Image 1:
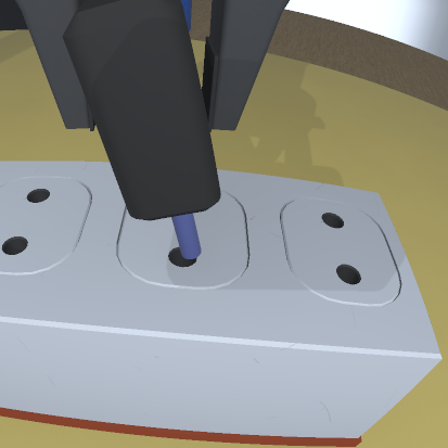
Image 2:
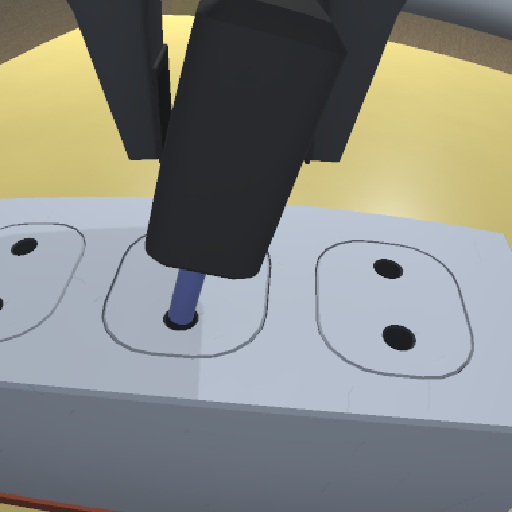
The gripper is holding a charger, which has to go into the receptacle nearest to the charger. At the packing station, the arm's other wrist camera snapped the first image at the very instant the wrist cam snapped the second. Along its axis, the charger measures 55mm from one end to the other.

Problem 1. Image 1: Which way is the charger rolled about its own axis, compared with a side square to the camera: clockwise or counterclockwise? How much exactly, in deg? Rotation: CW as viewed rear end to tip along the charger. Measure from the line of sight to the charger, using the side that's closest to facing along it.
5 deg clockwise

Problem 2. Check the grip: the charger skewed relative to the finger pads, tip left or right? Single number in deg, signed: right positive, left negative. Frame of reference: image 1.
14

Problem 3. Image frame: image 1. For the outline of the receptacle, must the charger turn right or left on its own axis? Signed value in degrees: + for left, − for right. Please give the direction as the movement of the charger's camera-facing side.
6

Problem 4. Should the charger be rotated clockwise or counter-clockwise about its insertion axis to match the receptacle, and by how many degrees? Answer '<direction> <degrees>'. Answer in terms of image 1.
clockwise 6

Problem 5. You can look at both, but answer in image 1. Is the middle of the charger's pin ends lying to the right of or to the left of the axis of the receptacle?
right

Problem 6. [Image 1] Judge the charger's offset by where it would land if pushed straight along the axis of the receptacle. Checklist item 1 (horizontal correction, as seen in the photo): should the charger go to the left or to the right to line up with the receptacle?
Left

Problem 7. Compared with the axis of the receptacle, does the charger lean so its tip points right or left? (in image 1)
right
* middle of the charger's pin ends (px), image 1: (189, 225)
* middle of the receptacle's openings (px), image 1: (184, 228)
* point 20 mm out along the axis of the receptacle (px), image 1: (190, 154)
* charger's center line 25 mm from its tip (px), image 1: (165, 131)
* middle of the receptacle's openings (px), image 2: (189, 282)
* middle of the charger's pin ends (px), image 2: (184, 281)
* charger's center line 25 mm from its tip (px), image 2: (215, 165)
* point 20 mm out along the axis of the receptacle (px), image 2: (183, 190)
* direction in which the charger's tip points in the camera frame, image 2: [-0.25, 0.58, 0.77]
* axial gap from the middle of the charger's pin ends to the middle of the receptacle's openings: 0.6 mm
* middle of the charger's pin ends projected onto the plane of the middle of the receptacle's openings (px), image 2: (184, 283)
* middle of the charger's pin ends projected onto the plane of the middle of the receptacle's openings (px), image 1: (188, 227)
